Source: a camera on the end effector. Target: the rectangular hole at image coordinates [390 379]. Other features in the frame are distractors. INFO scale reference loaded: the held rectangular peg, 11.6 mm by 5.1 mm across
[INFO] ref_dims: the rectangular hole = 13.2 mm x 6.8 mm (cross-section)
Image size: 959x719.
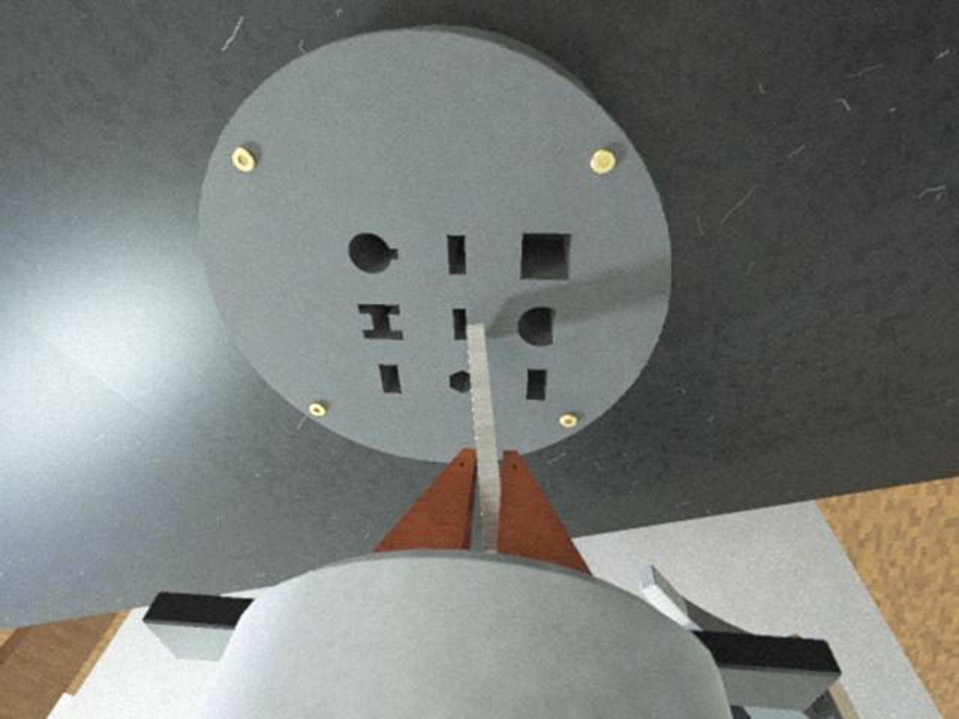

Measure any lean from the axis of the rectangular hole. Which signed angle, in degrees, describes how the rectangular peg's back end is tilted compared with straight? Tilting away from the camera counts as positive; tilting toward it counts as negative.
+17°
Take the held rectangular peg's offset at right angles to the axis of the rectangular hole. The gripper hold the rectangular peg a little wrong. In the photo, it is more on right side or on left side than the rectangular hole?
Right side
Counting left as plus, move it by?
23.6 mm
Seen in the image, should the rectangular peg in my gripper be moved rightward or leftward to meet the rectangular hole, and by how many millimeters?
Leftward, 23.6 mm
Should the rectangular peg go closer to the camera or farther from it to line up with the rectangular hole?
Farther
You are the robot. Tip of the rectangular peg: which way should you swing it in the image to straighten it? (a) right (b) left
a
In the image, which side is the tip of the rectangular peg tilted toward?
Left
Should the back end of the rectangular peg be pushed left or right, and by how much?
Left, 14°
